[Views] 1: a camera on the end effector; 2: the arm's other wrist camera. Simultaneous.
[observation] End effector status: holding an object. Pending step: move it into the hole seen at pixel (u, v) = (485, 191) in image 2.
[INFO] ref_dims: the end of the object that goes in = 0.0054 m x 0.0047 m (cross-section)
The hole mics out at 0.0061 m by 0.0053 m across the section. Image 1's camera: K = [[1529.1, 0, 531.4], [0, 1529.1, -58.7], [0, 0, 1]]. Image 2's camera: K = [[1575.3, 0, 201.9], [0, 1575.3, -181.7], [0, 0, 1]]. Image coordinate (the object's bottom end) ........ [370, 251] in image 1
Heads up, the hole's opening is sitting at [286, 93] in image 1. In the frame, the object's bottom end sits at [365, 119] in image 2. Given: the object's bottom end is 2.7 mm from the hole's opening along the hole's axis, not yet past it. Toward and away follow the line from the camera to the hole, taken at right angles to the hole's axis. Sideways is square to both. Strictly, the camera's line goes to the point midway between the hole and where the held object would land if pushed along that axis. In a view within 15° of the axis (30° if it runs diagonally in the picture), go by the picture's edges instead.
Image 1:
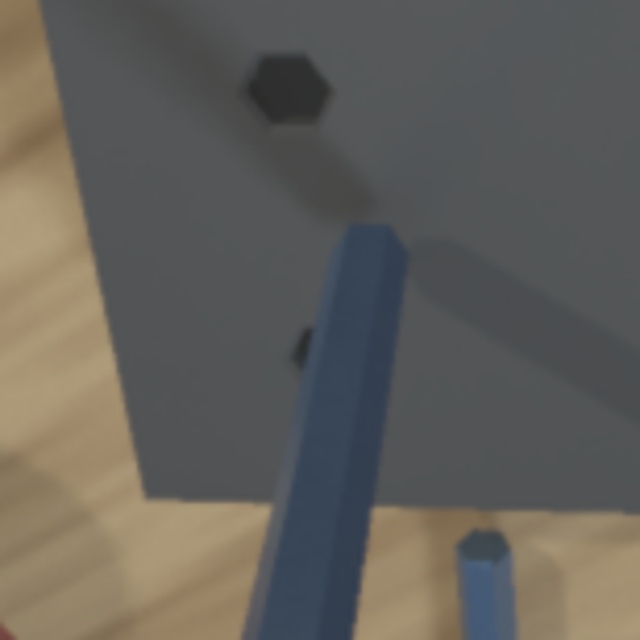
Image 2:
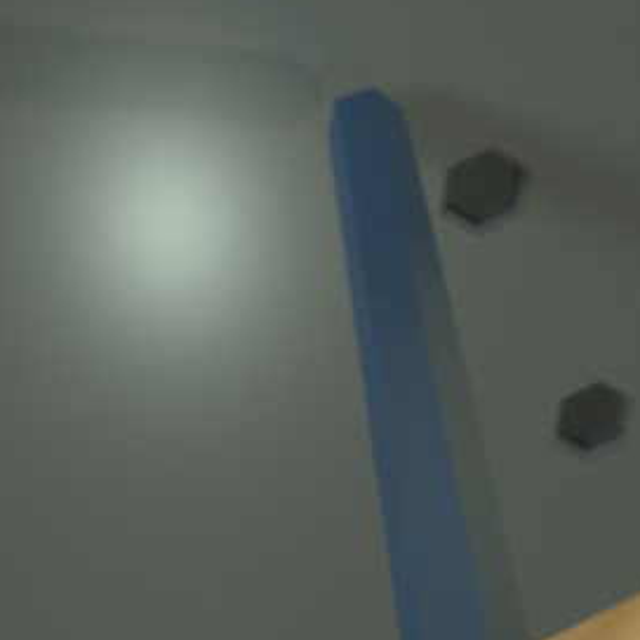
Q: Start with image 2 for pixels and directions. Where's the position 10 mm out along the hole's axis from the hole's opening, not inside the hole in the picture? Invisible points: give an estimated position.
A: [532, 268]
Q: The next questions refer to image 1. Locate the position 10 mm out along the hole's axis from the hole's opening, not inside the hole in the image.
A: [239, 162]
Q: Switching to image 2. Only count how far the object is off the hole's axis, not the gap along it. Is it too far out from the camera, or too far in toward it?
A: Too far in toward the camera, 11 mm.
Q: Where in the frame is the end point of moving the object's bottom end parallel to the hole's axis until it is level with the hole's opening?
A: [356, 101]
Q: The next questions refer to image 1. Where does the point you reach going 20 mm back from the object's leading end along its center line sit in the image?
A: [335, 435]
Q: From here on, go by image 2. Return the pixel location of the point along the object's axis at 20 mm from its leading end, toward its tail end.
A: [400, 306]
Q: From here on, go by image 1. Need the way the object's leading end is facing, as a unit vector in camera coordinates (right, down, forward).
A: [0.00, -0.33, 0.94]
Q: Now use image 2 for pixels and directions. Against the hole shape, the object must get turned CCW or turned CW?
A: CCW
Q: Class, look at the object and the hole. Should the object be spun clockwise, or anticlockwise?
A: anticlockwise
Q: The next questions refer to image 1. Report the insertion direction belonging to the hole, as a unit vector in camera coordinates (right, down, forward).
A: [0.15, -0.34, 0.93]
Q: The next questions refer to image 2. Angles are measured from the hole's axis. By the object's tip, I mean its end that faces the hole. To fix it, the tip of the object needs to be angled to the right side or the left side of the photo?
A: It needs to be angled to the left side.
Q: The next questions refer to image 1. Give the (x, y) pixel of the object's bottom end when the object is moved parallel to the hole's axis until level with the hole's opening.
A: [380, 231]
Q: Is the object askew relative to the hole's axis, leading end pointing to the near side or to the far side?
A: Far side
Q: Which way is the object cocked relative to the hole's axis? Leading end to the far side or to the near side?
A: Far side
